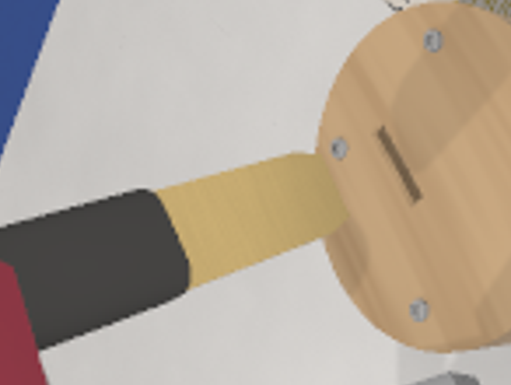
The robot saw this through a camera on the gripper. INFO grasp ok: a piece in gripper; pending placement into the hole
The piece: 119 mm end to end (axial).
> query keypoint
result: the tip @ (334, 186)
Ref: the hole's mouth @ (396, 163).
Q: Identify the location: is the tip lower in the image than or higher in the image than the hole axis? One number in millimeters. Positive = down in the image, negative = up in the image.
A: +5

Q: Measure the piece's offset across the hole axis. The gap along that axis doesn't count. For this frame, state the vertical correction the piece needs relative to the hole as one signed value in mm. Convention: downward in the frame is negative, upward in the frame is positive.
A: +5 mm

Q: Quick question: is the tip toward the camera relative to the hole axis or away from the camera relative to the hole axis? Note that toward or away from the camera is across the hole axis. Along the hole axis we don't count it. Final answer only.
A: Away

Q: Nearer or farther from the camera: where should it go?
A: nearer

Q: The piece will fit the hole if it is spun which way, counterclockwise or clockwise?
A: counterclockwise

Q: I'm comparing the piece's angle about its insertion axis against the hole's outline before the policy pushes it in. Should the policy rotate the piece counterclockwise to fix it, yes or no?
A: Yes.

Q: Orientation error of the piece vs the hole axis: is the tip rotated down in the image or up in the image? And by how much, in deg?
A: 11.4° up

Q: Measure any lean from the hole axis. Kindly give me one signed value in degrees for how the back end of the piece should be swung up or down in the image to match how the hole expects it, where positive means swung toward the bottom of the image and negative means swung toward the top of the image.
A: -11.4°

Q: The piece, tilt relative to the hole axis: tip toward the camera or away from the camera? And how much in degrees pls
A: 10.1° away

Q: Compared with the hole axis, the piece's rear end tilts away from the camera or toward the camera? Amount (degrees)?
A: 10.1° toward

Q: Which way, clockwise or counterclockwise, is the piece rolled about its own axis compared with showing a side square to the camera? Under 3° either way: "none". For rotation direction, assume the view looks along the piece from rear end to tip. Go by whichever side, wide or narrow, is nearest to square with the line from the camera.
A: Counterclockwise

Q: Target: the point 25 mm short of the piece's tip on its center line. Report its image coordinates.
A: (256, 211)

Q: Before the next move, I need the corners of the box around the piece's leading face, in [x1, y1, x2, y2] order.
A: [319, 154, 349, 217]

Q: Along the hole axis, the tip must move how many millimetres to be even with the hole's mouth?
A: 14 mm

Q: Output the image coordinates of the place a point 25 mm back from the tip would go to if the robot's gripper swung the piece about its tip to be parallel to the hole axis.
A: (238, 182)

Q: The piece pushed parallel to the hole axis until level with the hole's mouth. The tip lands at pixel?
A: (380, 187)
